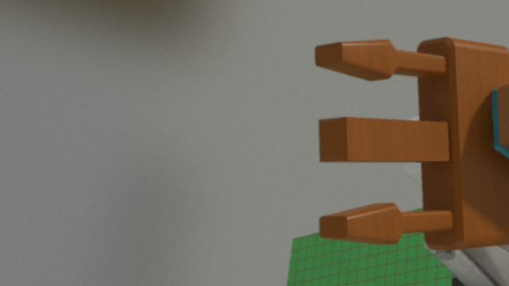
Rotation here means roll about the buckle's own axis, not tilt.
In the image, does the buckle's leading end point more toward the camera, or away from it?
Toward
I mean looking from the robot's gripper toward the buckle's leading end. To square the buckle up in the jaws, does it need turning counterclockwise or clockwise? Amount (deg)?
Clockwise, 12°
